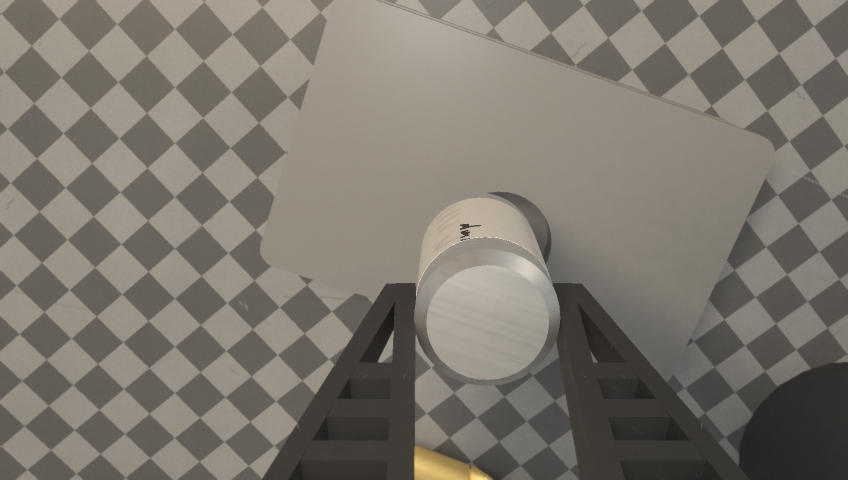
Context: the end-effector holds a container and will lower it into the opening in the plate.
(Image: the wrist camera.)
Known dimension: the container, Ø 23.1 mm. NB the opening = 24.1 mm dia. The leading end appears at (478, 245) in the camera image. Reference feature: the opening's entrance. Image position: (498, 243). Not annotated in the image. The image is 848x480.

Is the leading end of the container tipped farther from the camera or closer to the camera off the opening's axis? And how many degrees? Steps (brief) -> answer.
Leading end at (478, 245)
30 mm back along its center line: (483, 292)
If it were straight, that would be at (488, 295)
The difference has a component of 4.2 px closer to the camera
At about 5.42 px/mm, that's 4.2 / 5.42 = 0.8 mm
Its back end leans asin(0.8 / 30) = 2° that way, so its leading end points farther from the camera
Answer: 2° farther

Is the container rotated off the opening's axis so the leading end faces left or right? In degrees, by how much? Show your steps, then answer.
Leading end at (478, 245)
30 mm back along its center line: (483, 292)
If it were straight, that would be at (488, 295)
The difference has a component of 3.5 px left
At about 5.79 px/mm, that's 3.5 / 5.79 = 0.6 mm
Its back end leans asin(0.6 / 30) = 1° that way, so its leading end points right
Answer: 1° right

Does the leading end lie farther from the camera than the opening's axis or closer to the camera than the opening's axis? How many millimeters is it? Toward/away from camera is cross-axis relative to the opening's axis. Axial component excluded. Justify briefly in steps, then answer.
Leading end at (478, 245), opening at (498, 243)
Gap along the axis ≈ 16.0 mm
Pushed straight in, it lands at (473, 224)
Its miss has a component of 24.0 px closer to the camera
Scale that way ≈ 4.24 px/mm
Offset = 24.0 / 4.24 = 5.7 mm
Answer: 5.7 mm closer

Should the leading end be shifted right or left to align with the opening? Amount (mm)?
4.3 mm right
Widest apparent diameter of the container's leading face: 92 px
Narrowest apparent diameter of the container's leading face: 88 px
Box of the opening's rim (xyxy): [445, 191, 551, 293]
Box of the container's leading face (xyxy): [432, 200, 524, 288]
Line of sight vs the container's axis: 16°
